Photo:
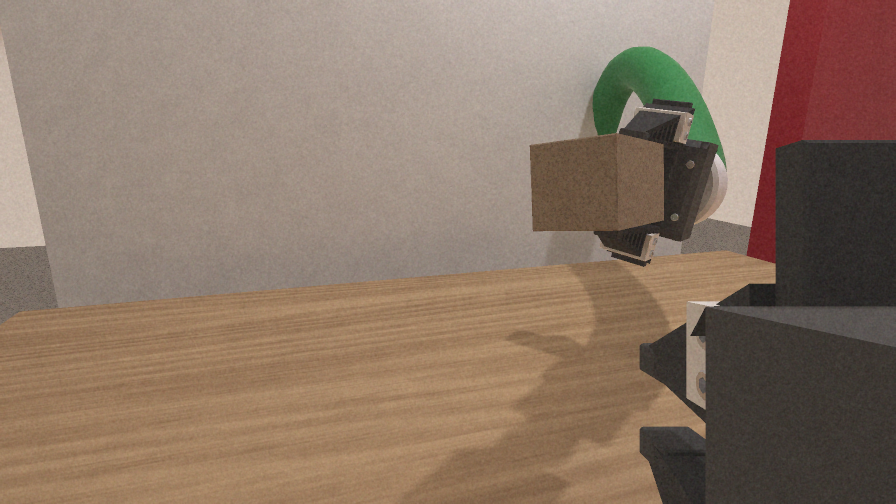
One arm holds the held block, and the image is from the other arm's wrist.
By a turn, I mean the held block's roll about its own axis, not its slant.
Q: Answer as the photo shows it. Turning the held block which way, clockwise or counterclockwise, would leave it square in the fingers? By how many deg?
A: 15.8° clockwise
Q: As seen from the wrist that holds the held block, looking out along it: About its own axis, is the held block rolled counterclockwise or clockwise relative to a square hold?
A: Clockwise
